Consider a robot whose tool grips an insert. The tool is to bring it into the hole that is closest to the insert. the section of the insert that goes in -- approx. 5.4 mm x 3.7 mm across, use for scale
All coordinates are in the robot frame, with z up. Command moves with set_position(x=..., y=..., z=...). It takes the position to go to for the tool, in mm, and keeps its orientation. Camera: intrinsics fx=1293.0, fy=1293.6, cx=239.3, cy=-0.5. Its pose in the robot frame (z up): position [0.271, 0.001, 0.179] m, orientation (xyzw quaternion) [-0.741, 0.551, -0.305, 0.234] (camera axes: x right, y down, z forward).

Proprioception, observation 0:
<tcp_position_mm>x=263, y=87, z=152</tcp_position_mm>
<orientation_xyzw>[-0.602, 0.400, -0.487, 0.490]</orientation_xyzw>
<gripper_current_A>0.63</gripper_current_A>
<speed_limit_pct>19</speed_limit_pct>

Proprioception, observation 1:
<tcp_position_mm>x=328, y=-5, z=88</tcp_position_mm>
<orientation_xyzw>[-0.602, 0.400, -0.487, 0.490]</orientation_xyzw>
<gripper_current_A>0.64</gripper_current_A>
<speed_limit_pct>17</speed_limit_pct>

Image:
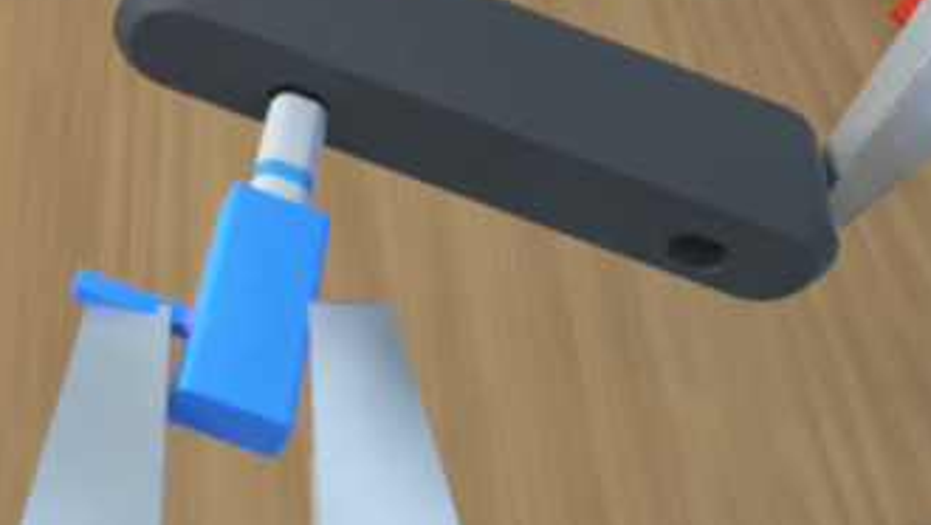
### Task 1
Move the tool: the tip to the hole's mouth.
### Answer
set_position(x=329, y=-5, z=88)

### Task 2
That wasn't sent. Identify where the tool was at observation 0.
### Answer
x=263, y=87, z=152

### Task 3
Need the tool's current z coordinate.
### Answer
88 mm

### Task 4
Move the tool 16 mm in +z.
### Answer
set_position(x=328, y=-5, z=104)
